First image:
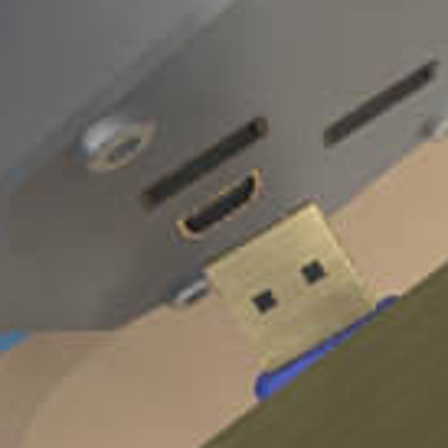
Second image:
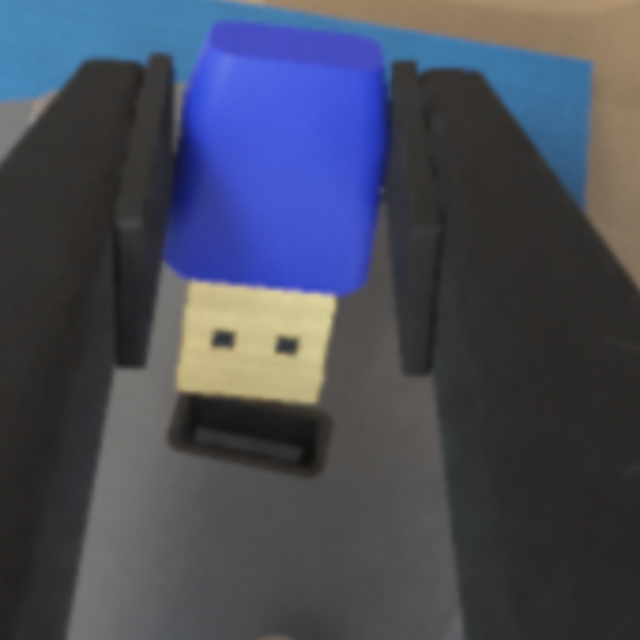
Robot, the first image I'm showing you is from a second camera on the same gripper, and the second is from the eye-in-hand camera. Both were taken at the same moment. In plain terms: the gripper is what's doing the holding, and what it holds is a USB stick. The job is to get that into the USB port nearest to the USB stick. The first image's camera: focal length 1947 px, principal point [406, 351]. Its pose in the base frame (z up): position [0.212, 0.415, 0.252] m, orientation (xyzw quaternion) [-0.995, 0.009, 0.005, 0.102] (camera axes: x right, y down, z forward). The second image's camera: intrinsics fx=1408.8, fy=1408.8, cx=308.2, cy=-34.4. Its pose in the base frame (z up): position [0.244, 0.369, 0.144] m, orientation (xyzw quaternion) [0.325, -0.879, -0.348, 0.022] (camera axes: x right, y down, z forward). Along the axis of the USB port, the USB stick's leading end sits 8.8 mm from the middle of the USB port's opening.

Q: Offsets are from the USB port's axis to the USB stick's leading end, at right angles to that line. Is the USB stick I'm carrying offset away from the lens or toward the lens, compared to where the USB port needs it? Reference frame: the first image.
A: It's offset toward the lens.

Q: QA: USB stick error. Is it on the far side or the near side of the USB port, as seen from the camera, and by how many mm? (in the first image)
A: Near side, 0.8 mm

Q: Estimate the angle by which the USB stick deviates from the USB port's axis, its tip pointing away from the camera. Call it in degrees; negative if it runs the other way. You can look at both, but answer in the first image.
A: -20

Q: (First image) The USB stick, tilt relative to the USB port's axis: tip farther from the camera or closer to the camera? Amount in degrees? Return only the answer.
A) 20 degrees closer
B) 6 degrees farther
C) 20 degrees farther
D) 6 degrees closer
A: A

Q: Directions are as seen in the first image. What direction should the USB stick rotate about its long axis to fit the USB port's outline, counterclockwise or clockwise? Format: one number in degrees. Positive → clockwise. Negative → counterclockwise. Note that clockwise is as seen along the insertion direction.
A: +10

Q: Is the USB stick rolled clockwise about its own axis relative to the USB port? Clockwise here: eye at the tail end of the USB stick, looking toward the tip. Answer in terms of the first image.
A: no
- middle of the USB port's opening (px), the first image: [204, 163]
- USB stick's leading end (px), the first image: [257, 232]
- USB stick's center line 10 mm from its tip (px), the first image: [314, 321]
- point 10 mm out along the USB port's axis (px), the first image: [262, 246]
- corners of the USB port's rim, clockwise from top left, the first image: [145, 191], [256, 119], [261, 135], [153, 205]
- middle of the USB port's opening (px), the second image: [250, 430]
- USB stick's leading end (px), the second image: [247, 381]
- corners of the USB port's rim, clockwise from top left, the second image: [189, 393], [323, 420], [313, 469], [175, 441]
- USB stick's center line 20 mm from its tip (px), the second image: [277, 176]
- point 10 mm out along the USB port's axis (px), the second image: [253, 366]
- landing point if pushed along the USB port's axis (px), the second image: [244, 438]
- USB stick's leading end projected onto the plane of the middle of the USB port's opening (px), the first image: [206, 158]
